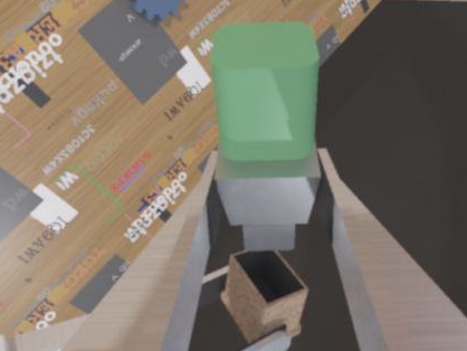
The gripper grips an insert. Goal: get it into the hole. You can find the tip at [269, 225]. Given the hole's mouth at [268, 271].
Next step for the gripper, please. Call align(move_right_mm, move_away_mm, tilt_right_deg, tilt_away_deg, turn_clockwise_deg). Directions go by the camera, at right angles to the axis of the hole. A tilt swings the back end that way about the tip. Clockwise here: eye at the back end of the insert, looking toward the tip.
align(3.1, -0.1, 9, 8, -31)
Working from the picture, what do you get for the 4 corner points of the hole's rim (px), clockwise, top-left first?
[233, 256], [269, 244], [304, 288], [267, 303]
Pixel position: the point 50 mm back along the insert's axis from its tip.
[266, 109]
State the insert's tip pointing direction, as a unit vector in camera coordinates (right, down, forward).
[0.03, 0.79, 0.62]
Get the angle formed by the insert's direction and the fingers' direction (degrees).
72 degrees
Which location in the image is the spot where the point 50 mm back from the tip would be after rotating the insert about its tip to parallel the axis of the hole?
[293, 101]
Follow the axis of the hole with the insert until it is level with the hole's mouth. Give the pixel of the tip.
[260, 269]
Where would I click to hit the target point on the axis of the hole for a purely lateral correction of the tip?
[277, 227]
